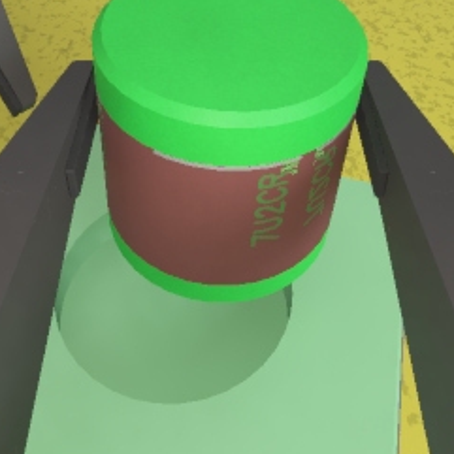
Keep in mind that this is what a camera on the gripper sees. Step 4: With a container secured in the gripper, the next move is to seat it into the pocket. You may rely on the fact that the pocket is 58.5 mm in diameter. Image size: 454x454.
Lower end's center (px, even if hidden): [219, 208]
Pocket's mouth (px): [175, 283]
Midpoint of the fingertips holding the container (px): [226, 70]
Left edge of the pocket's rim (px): [56, 281]
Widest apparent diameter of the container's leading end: 203 px
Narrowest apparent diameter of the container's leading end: 161 px
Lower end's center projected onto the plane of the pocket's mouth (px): [218, 231]

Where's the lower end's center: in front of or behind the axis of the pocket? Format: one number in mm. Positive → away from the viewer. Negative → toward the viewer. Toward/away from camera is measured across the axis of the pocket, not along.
15.9

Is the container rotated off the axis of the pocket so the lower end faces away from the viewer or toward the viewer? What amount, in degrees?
0 degrees

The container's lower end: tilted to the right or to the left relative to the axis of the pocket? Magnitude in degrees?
0 degrees

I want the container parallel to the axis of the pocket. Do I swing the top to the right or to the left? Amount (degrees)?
0 degrees
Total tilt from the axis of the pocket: 0 degrees
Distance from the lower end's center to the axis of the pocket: 19.2 mm
